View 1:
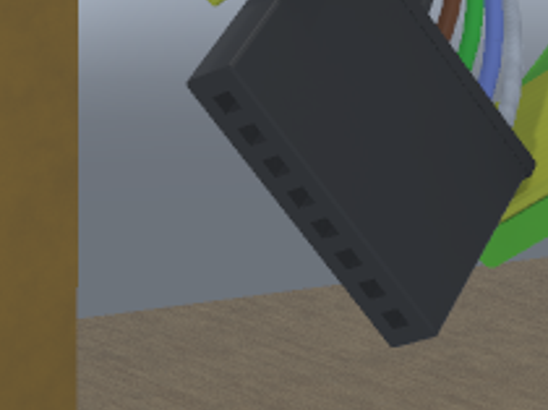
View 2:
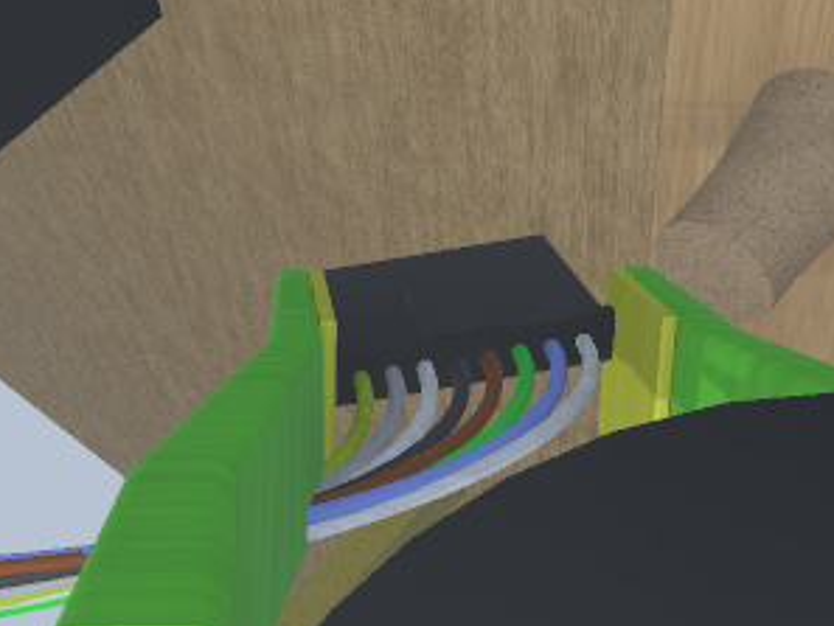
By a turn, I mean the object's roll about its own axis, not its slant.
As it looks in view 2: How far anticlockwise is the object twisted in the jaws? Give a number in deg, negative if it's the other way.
7

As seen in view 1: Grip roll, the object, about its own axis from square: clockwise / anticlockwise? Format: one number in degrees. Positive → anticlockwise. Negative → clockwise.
-7

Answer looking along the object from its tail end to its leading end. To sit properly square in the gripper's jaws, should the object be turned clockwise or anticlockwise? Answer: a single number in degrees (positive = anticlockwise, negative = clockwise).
-7
